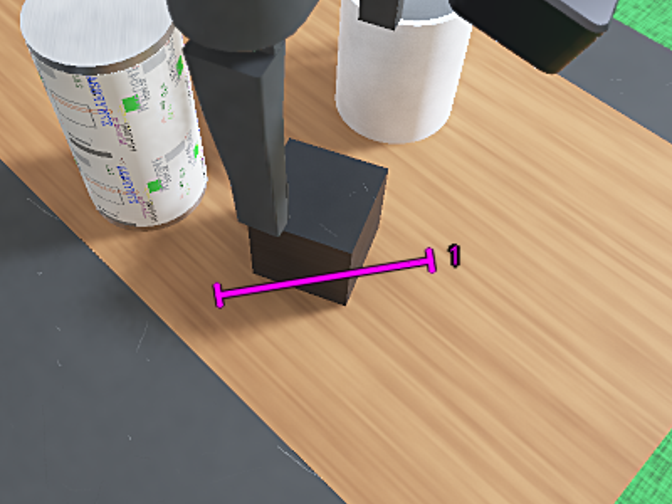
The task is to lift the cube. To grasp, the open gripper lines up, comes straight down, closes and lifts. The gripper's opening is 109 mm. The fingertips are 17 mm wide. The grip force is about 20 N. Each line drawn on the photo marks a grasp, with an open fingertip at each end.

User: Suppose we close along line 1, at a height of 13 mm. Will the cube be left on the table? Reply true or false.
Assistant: true
